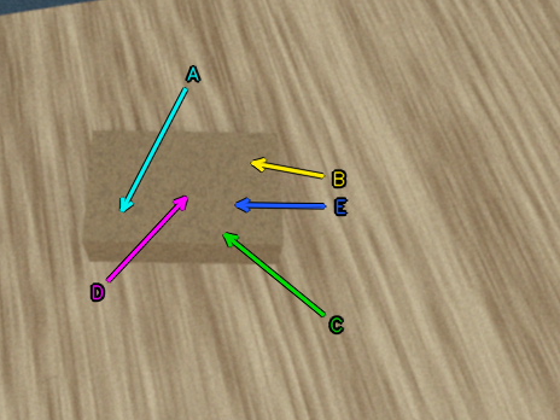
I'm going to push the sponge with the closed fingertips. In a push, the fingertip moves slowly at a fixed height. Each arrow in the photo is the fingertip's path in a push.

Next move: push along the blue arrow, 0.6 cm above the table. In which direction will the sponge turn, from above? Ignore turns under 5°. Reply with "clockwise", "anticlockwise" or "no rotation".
no rotation
